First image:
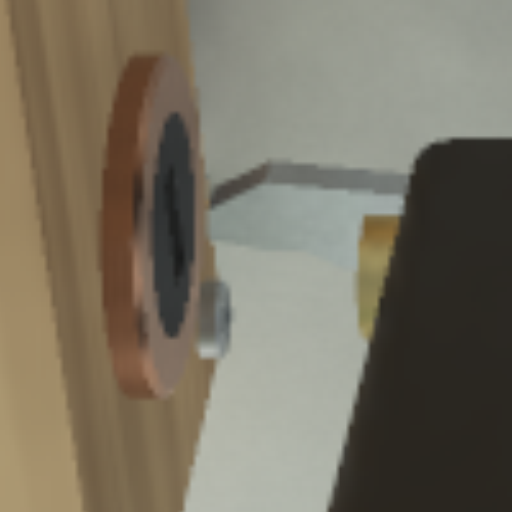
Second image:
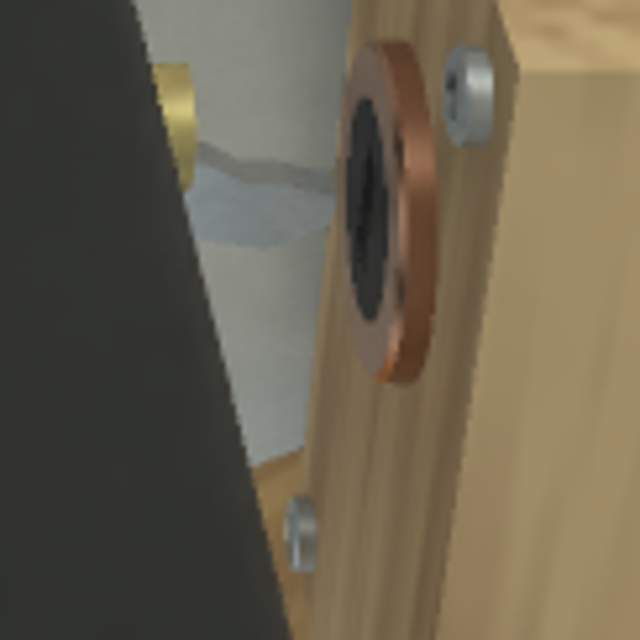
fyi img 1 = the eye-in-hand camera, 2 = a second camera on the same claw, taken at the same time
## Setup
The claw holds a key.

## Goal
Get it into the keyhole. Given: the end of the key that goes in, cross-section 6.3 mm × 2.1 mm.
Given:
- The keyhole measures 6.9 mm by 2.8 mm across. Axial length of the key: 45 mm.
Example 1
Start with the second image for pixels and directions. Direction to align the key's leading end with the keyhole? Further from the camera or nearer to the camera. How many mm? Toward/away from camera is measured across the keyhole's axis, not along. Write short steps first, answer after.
The second image: tip at (330,199), keyhole at (366,208)
The first image: tip at (209,213), keyhole at (173,224)
Let g be the gap along the axis, d the offset away from the second image's camera, and s the offset downward in the second image
s ≈ -0.5 mm
In the second image it looks 1.9 mm out along the axis: 0.98 g + 0.18 d = 1.9
In the first image it looks -0.6 mm across the axis (down is positive): -0.96 d - 0.27 s = -0.6
Solving: g = 1.8 mm, d = 0.8 mm
So: 0.8 mm nearer

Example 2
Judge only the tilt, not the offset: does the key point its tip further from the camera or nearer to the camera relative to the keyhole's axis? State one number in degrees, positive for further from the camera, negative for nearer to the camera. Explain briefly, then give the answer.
If it were straight, the key would be seen about 81° from end-on
It's seen about 76° from end-on
Its tail end leans 81 - 76 = 5° nearer to the camera, so its tip points further from the camera
So: 5

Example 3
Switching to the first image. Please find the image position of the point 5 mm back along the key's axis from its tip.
(301,221)

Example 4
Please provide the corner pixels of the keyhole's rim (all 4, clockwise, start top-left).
(171,157), (184,260), (176,291), (163,186)

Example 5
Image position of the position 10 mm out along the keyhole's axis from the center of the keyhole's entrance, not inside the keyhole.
(357,221)

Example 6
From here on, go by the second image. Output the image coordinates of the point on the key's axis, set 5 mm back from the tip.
(241,187)

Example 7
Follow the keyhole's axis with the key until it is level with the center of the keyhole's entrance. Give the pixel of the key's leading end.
(364,199)

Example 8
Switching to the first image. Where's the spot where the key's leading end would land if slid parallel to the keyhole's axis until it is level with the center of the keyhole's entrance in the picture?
(176,213)

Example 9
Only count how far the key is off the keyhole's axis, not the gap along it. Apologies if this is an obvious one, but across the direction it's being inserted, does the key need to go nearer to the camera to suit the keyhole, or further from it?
nearer
